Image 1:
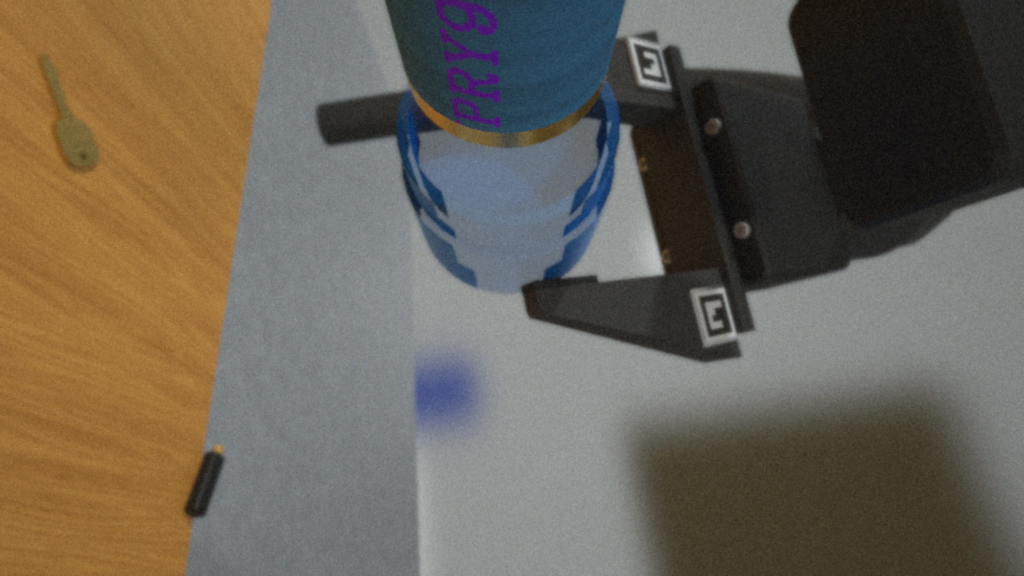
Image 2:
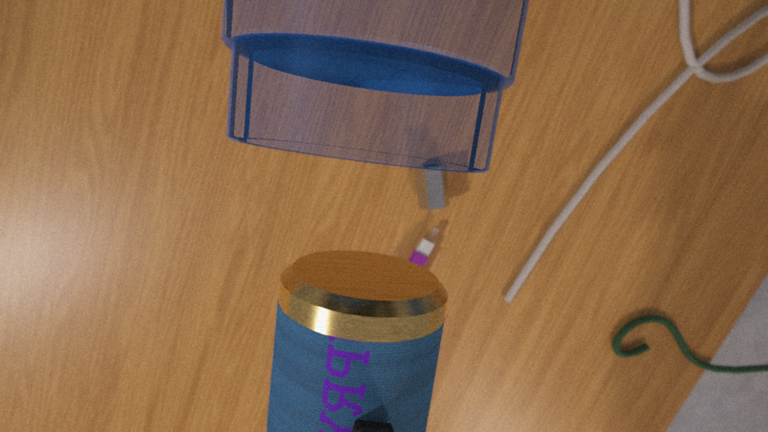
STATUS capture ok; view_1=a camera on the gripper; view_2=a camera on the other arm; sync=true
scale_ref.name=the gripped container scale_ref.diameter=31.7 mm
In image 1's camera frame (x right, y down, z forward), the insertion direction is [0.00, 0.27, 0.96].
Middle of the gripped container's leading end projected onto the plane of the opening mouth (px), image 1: (507, 138)
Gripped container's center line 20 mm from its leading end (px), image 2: (354, 367)
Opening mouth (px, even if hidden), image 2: (360, 153)
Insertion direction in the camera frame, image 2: [0.13, -0.97, -0.18]
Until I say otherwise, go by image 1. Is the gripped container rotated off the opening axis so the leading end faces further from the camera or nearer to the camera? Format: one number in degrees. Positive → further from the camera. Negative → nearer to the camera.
0.0
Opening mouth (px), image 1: (508, 121)
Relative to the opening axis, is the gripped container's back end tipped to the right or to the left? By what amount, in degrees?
0.0°
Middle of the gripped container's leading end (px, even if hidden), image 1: (506, 66)
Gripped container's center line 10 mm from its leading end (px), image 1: (505, 20)
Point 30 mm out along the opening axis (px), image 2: (341, 311)
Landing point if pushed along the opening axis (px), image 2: (381, 156)
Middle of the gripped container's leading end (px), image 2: (366, 271)
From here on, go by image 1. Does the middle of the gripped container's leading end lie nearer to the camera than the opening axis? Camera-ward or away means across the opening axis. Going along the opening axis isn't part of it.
Yes
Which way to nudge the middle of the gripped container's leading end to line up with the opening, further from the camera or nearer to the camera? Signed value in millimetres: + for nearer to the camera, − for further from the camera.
-3.8
